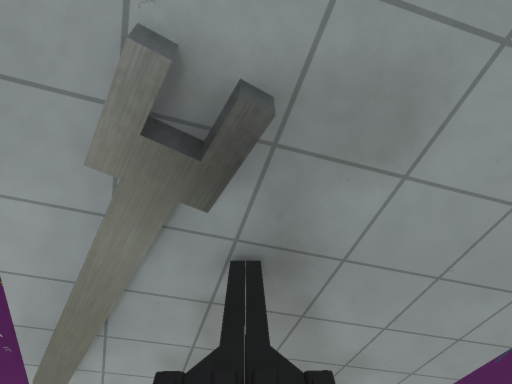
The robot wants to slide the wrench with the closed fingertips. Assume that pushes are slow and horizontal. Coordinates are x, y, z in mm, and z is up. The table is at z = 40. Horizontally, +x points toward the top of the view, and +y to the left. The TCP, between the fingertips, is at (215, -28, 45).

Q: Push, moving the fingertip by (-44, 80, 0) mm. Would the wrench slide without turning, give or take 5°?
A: No.
